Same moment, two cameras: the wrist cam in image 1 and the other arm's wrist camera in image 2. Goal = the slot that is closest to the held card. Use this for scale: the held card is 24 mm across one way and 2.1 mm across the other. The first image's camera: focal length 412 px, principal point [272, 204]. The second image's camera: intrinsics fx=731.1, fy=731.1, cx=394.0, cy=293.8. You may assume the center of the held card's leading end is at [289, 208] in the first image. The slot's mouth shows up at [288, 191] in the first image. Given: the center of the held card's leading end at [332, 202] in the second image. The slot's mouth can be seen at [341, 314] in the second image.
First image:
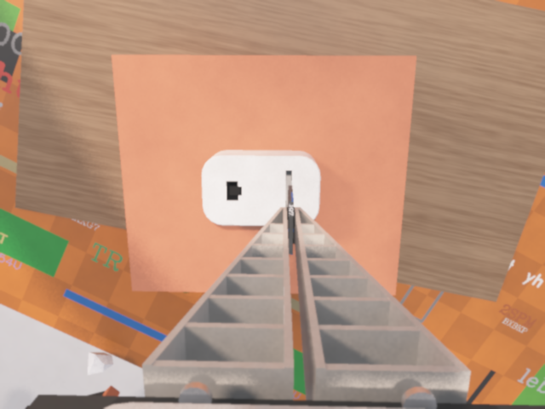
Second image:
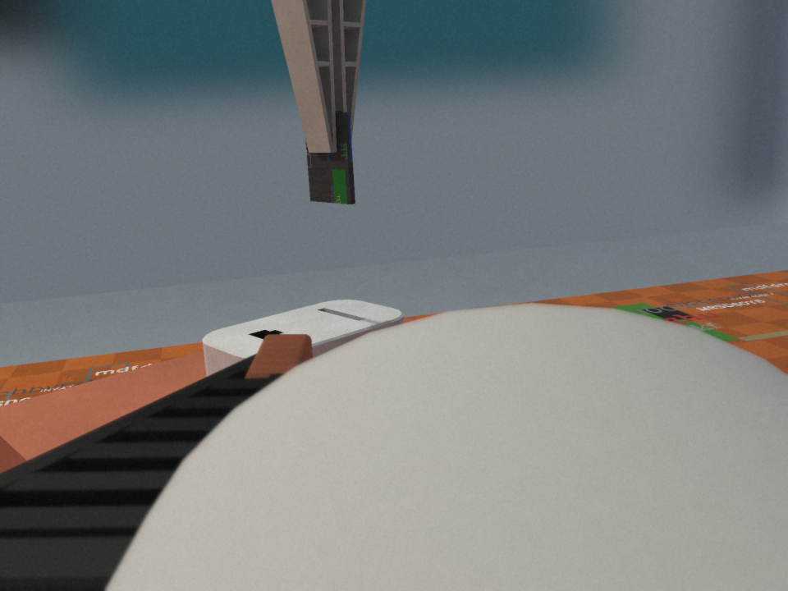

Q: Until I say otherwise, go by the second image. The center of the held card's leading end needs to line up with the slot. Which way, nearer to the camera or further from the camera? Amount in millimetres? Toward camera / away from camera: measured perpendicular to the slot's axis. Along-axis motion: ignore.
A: 1 mm nearer
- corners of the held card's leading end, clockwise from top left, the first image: [288, 185], [292, 185], [291, 231], [287, 231]
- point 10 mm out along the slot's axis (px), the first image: [288, 195]
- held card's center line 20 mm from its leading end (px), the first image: [290, 220]
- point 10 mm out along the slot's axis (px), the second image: [339, 288]
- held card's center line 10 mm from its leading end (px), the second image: [330, 175]
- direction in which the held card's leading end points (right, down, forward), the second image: [0.05, 0.97, 0.24]
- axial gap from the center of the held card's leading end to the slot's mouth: 43 mm
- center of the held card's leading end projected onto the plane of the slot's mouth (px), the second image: [339, 313]
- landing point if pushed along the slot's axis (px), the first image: [288, 190]
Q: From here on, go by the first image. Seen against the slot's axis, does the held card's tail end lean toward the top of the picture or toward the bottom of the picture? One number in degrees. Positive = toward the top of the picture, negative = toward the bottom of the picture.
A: 0
